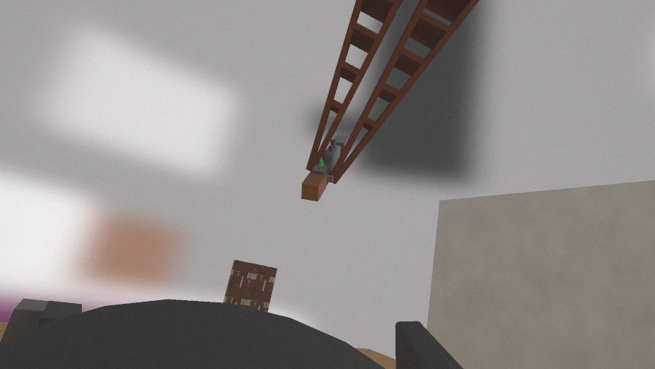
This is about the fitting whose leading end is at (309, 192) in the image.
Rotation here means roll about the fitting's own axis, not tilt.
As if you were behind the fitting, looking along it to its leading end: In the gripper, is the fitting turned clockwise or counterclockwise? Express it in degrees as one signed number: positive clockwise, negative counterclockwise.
22.1
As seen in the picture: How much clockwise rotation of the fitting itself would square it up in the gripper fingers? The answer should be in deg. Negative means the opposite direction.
22.1
